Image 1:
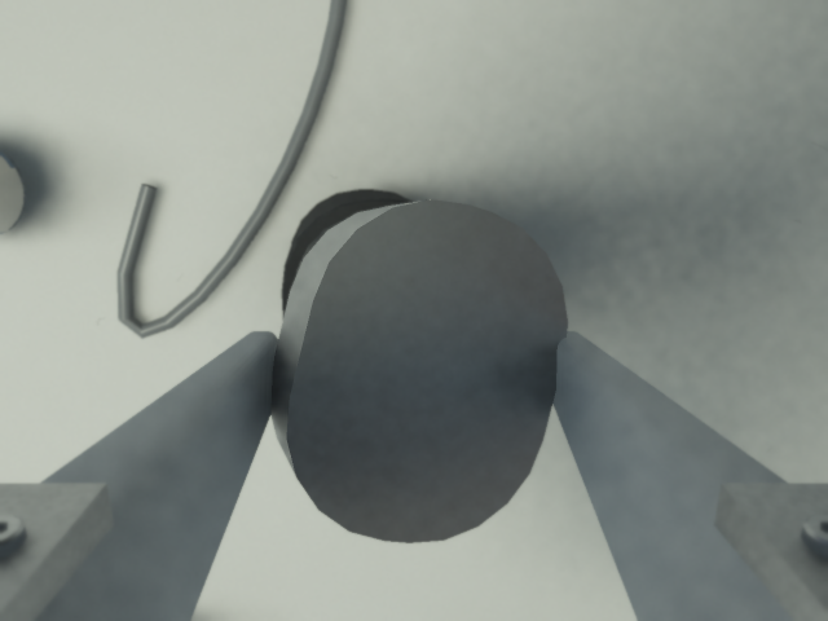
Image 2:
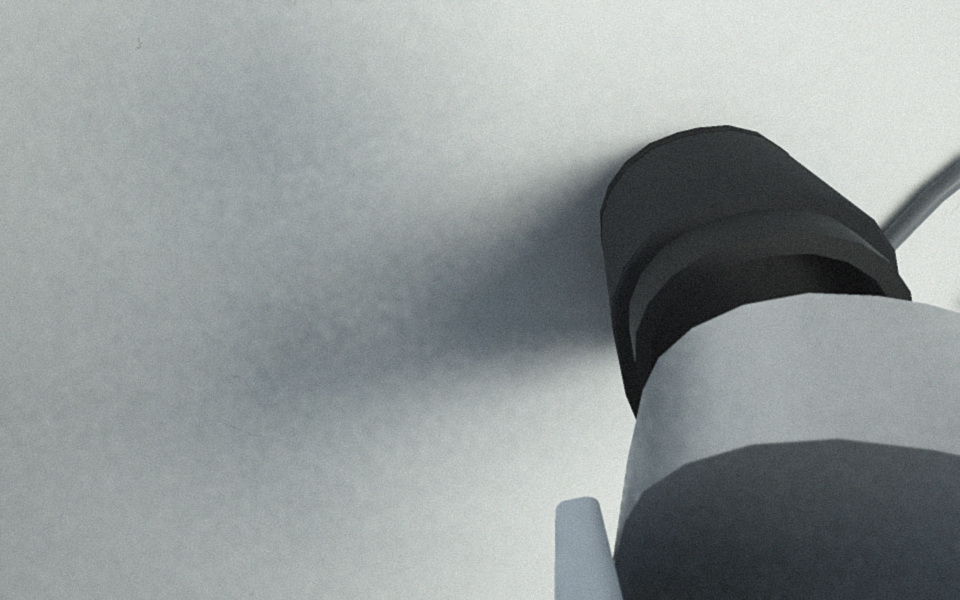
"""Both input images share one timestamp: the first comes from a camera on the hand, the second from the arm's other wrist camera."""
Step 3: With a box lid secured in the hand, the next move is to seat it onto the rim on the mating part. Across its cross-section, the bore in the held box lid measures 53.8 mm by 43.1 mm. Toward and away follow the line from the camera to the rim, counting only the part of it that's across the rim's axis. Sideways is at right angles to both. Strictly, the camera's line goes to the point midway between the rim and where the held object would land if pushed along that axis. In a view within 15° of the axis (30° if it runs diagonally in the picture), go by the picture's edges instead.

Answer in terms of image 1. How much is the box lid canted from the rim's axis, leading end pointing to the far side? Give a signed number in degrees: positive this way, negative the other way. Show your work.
Leading end at (396, 354)
20 mm back along its center line: (434, 374)
If it were straight, that would be at (410, 389)
The difference has a component of 3.4 px to the near side
At about 5.5 px/mm, that's 3.4 / 5.5 = 0.6 mm
Its rear end leans asin(0.6 / 20) = 2° that way, so its leading end points to the far side
Answer: 2
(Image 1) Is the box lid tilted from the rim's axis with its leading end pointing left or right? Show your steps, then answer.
Leading end at (396, 354)
20 mm back along its center line: (434, 374)
If it were straight, that would be at (410, 389)
The difference has a component of 27.8 px right
At about 5.89 px/mm, that's 27.8 / 5.89 = 4.7 mm
Its rear end leans asin(4.7 / 20) = 14° that way, so its leading end points left
Answer: Left
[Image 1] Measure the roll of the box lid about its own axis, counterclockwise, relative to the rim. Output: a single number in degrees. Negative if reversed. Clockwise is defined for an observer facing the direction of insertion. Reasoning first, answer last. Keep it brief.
Across its leading end, its midline runs from (362, 494) to (431, 212)
Matched to the rim, that would run from (401, 493) to (391, 207)
So it's rolled about 17° clockwise
Answer: -17
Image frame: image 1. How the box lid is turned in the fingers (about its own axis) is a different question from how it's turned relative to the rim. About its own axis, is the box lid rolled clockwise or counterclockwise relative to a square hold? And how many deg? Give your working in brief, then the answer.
Across its leading end, its midline runs from (362, 494) to (431, 212)
Square in the fingers, that would run from (397, 493) to (396, 207)
So it's rolled about 15° clockwise
Answer: 15° clockwise
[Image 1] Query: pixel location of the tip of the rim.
(386, 331)
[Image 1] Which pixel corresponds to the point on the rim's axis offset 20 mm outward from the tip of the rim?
(397, 358)
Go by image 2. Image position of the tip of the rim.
(770, 382)
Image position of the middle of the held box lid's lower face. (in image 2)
(809, 464)
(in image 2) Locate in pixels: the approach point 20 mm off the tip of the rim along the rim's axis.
(814, 470)
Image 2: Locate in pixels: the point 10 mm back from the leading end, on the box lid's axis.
(819, 528)
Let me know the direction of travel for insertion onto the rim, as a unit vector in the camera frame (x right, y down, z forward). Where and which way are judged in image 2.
[0.14, -0.47, 0.87]
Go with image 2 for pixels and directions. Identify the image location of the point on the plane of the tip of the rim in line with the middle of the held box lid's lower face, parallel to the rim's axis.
(769, 384)
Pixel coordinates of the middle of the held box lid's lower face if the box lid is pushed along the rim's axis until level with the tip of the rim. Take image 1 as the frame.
(387, 330)
